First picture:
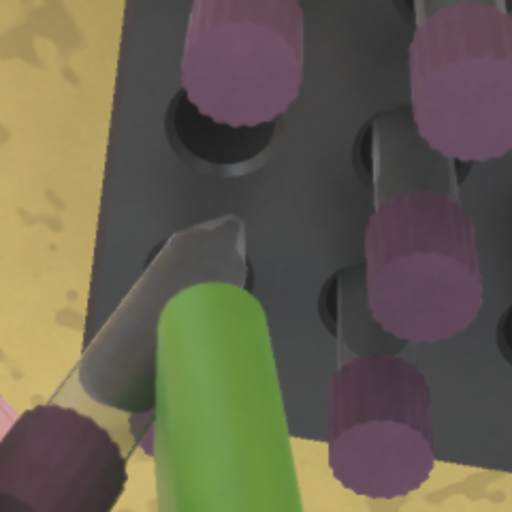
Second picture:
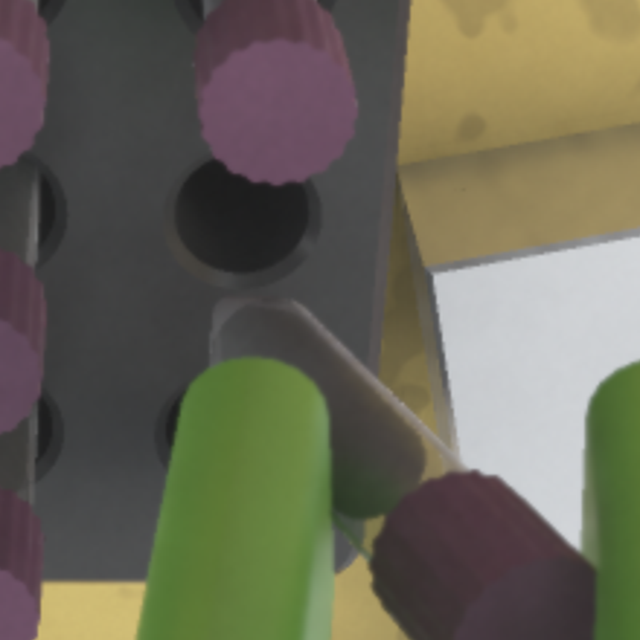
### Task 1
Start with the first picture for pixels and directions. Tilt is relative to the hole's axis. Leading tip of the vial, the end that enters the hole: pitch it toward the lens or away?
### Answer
Away
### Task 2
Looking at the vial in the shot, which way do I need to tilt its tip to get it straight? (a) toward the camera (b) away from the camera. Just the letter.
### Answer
b
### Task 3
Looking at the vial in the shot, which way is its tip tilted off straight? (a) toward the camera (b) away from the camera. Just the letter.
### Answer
a
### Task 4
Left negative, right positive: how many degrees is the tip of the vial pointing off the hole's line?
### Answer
19°
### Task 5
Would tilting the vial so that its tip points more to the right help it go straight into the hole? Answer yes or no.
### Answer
no
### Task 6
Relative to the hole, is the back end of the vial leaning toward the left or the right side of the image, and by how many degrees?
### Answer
Toward the left side, 19 degrees
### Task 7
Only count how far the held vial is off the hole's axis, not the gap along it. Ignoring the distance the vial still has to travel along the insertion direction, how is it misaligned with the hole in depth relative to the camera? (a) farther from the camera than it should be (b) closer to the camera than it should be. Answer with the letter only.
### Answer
a
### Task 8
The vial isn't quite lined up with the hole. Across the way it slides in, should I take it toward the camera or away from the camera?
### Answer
toward
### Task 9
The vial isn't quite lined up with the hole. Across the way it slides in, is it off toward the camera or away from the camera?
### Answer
away
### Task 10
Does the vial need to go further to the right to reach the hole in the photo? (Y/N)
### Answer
N
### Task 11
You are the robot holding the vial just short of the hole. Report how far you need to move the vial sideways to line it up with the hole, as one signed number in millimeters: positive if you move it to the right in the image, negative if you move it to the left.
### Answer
-2 mm
